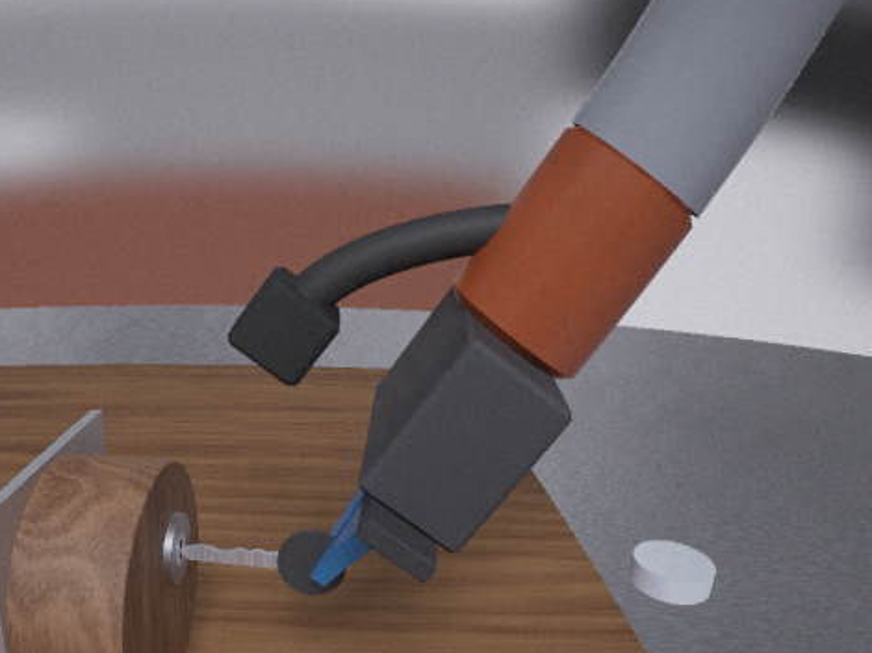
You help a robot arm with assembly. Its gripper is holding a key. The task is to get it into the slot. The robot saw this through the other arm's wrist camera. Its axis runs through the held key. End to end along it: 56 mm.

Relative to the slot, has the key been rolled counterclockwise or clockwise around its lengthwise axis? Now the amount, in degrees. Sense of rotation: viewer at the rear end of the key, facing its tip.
Unclear from this view: probably between 21° clockwise and 26° counterclockwise. A closer look or another angle would help.

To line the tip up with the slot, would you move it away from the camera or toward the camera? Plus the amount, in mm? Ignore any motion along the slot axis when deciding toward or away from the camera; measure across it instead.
Unclear from this view: probably between 8.0 mm toward and 3.0 mm away. A closer look or another angle would help.

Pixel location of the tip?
(181, 549)

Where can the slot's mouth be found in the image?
(180, 549)

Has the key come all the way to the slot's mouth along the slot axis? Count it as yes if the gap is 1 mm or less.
Yes

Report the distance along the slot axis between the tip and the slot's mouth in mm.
0.2 mm

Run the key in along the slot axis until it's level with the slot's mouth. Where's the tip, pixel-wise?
(180, 549)

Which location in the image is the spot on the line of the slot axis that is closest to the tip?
(181, 549)
